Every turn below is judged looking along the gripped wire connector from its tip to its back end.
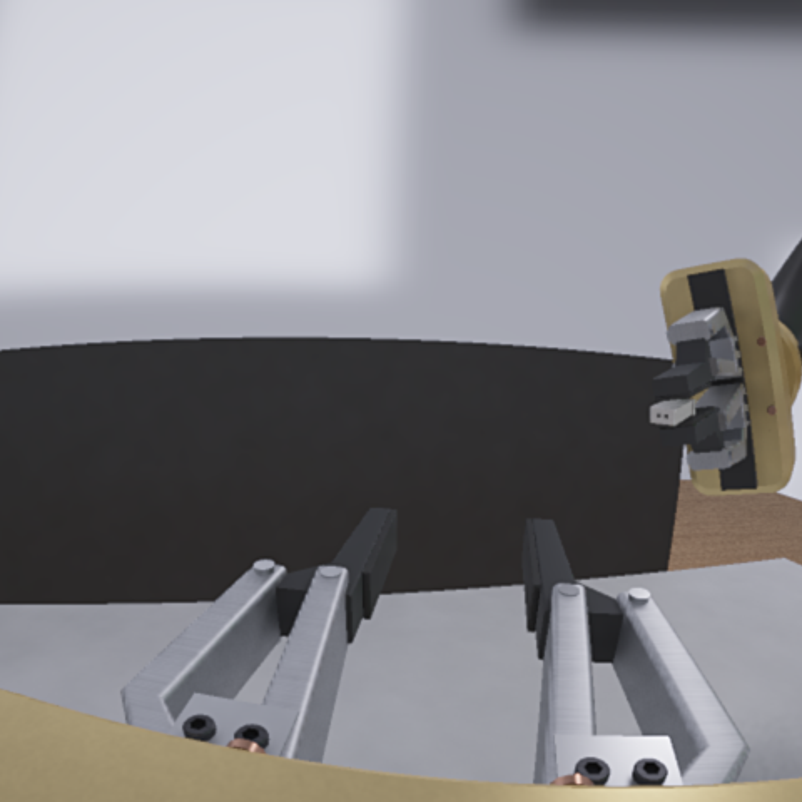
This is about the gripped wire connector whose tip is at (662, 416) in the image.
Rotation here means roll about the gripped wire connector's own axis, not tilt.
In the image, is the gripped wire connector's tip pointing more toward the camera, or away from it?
toward
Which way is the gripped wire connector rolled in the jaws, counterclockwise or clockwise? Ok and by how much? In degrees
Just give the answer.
13° clockwise
